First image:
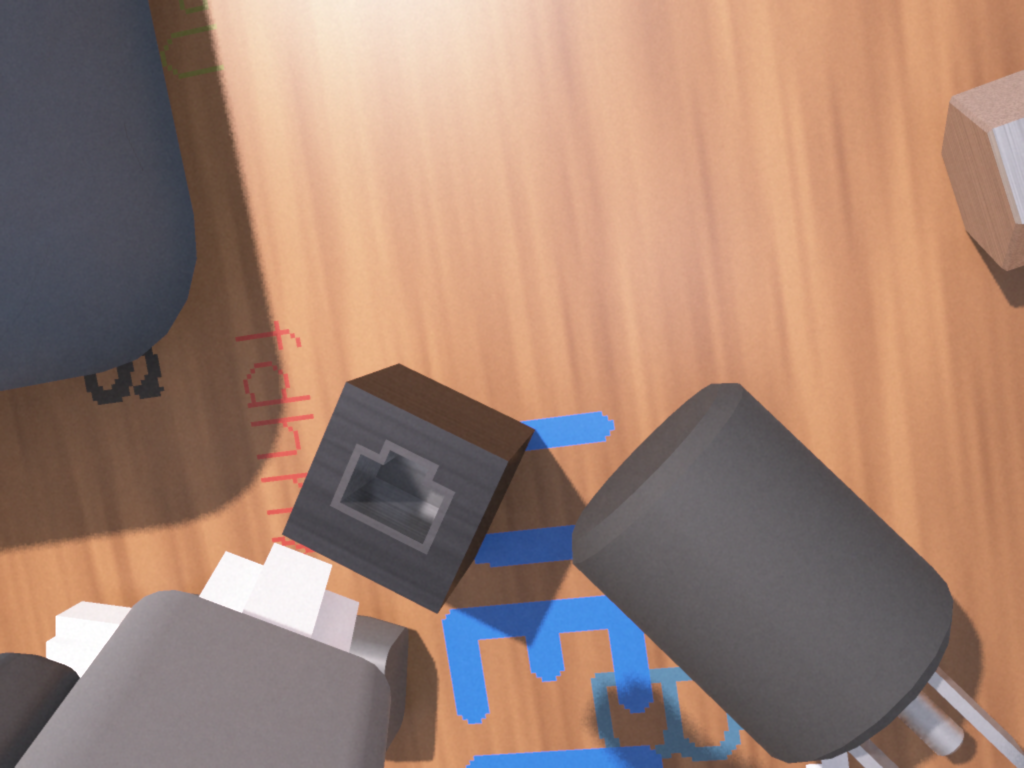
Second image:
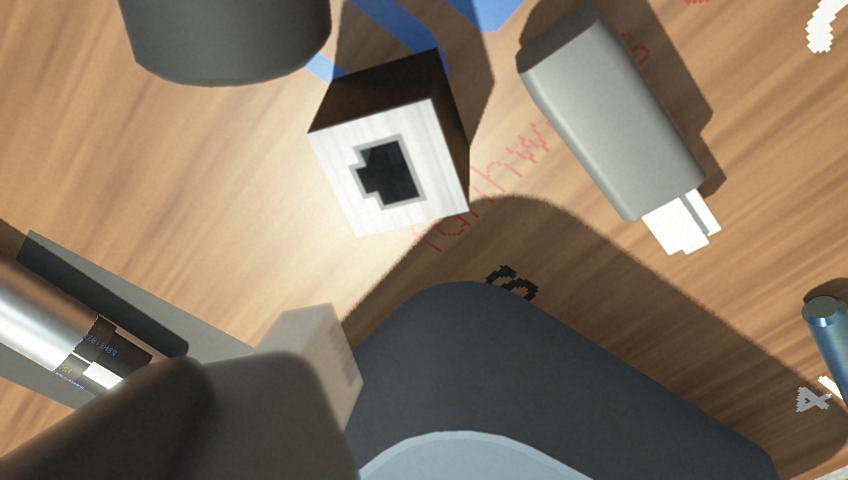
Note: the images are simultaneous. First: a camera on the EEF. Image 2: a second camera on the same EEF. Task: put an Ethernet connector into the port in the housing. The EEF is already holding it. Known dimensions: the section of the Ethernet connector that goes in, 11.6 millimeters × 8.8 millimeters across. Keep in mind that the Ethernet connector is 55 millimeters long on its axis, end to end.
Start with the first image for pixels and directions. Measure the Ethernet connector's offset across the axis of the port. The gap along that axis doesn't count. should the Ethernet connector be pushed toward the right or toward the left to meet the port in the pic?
toward the left
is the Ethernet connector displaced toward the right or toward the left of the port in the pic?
toward the right
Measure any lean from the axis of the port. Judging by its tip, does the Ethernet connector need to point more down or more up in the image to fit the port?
down
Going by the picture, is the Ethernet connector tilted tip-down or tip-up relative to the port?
tip-up
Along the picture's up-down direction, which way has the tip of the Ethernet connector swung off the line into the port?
Upward
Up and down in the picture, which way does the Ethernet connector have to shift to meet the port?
Down
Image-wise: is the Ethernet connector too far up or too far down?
Too far up
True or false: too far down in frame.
False
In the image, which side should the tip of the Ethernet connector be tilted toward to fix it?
Right
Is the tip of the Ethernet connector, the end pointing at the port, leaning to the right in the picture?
No
